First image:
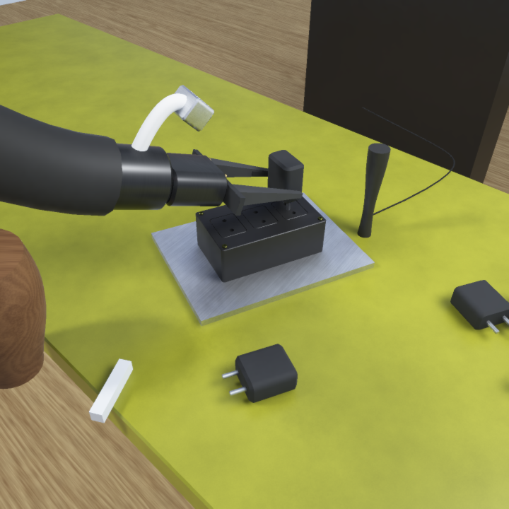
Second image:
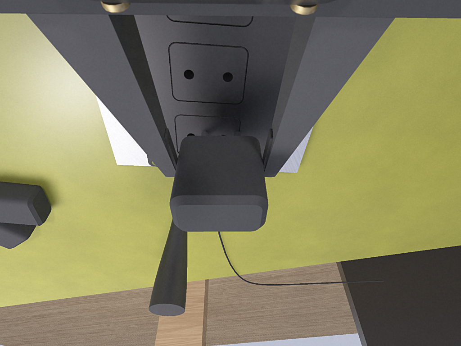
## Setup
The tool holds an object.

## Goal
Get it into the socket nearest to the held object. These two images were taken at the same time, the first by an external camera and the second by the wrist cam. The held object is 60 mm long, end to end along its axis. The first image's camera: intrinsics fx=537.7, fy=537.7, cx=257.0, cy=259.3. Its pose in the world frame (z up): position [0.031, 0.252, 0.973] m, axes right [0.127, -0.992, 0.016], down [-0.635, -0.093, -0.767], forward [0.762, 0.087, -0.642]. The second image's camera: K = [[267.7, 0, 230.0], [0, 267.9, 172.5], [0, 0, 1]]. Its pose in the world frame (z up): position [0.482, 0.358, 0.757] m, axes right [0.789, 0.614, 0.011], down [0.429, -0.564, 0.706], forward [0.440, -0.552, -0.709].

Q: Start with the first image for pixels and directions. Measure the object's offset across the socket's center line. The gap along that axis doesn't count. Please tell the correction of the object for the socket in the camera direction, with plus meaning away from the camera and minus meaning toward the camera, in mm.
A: -5.1 mm
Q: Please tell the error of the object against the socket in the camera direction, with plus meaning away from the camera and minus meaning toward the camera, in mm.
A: +5.1 mm
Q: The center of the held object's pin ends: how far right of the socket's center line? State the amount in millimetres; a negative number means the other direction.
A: -6.9
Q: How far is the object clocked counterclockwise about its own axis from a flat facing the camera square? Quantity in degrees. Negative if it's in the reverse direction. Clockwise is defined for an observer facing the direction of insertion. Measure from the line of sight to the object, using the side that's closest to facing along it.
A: 34
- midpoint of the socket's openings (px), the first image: (289, 208)
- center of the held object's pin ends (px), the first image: (283, 205)
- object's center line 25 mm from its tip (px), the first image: (284, 186)
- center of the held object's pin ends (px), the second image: (221, 133)
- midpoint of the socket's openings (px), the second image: (207, 137)
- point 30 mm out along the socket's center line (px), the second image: (204, 173)
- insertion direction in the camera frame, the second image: [-0.01, -0.71, 0.71]
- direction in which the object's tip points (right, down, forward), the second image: [-0.01, -0.71, 0.71]
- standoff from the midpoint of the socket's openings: 0.1 mm
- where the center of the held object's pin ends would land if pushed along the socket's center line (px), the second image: (221, 133)
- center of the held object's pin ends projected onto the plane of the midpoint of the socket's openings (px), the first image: (283, 205)
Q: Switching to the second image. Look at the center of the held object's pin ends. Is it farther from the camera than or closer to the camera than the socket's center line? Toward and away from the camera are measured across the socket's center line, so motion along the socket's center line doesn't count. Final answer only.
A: closer
